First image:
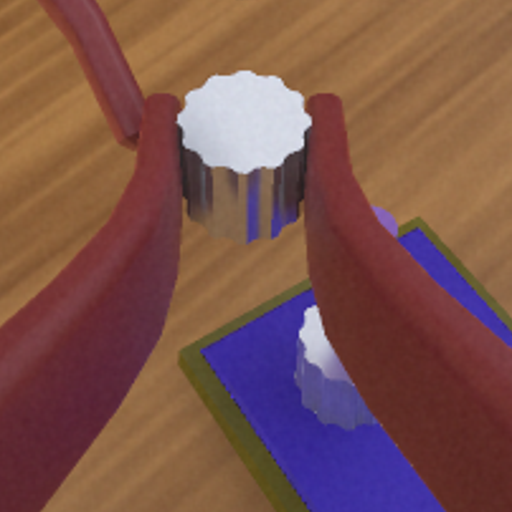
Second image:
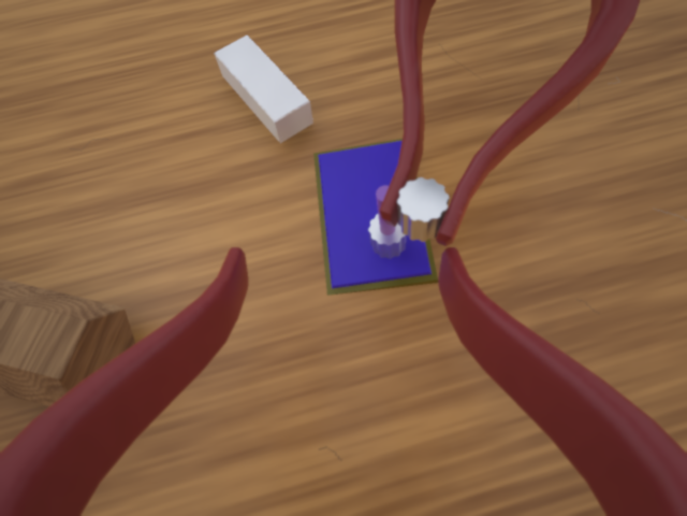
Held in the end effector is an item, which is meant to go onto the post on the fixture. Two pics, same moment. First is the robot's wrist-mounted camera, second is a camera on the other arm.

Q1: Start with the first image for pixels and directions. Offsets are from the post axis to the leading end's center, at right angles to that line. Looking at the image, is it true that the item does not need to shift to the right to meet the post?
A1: No

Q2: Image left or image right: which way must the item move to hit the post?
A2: Image right

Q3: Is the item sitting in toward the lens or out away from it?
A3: out

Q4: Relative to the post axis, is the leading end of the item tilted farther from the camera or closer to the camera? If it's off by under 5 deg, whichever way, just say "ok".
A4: ok
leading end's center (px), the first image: [243, 192]
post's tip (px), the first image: [371, 227]
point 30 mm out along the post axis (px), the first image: [396, 67]
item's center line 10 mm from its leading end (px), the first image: [243, 144]
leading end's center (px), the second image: [421, 220]
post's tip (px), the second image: [385, 193]
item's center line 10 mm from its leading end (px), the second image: [422, 206]
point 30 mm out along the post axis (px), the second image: [381, 140]
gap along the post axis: 0.1 mm
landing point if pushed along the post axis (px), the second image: [421, 221]
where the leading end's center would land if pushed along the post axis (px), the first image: [243, 193]

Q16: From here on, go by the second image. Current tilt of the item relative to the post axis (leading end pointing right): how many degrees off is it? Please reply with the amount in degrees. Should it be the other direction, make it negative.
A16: 0

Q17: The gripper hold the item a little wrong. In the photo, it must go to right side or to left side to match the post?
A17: Left side

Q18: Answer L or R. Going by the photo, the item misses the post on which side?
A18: R
